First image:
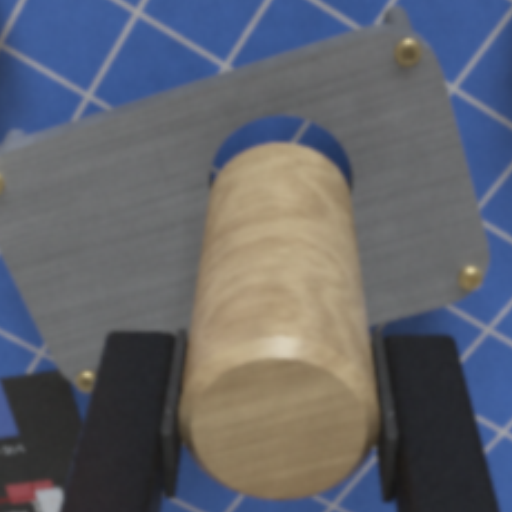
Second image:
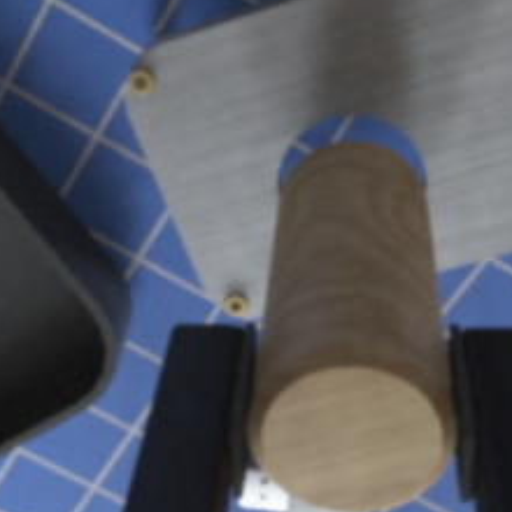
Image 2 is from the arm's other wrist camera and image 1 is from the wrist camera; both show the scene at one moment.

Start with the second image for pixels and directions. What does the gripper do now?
It's lined up and straight, so guide it straight in.

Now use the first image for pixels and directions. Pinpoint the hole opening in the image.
(280, 183)

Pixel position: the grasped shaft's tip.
(279, 205)

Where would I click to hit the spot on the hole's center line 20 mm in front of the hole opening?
(281, 226)

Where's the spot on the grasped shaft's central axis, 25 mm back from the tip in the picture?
(279, 266)

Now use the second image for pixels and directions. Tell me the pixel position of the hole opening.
(351, 184)

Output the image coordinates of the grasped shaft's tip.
(352, 204)

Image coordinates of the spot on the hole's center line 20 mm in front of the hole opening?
(351, 230)

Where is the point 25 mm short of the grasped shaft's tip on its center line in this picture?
(352, 268)

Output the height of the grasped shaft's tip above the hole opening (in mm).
10

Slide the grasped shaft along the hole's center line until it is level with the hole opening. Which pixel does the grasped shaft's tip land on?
(353, 182)

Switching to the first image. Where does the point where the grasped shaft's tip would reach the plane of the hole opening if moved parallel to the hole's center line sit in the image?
(279, 184)
